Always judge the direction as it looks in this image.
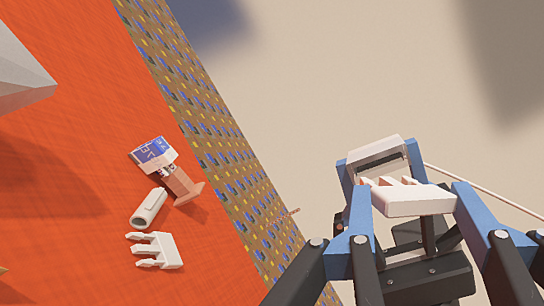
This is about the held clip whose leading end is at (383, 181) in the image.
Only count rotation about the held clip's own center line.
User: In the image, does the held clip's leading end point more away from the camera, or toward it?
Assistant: Away
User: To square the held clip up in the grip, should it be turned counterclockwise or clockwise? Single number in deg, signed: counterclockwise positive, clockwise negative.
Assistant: 5
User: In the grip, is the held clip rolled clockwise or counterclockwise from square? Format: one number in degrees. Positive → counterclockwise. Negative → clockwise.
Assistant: -5
